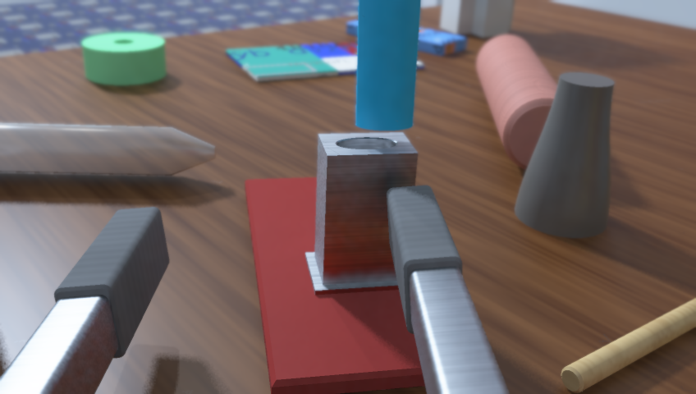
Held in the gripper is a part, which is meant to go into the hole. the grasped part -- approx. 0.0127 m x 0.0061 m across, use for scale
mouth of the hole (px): (366, 143)
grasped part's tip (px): (384, 125)
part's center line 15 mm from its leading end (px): (387, 59)
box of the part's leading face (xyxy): [356, 119, 412, 130]
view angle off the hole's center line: 69°
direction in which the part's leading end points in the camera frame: [-0.01, 0.86, 0.51]
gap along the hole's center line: 3 mm
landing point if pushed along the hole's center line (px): (383, 139)
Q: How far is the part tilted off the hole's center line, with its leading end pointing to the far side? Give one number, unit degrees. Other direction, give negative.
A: 6
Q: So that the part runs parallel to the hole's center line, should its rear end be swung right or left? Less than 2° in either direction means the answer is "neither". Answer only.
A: neither
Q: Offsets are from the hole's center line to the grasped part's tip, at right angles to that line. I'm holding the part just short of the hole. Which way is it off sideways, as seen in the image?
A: Right.
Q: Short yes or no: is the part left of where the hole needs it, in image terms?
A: No
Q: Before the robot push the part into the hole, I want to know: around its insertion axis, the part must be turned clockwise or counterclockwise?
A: Counterclockwise
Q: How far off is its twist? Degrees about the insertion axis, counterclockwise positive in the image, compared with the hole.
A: -11
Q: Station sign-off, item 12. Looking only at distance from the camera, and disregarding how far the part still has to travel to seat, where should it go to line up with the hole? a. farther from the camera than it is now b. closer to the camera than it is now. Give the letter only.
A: b
